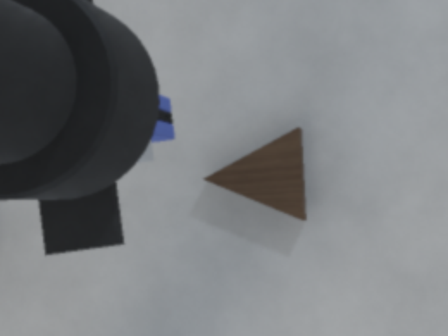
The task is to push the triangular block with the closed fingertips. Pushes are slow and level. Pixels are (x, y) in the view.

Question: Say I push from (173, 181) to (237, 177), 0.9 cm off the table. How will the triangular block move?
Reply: It slides along with almost no turn.

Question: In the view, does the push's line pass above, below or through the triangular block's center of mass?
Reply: Through it

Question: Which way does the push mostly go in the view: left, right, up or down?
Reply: right
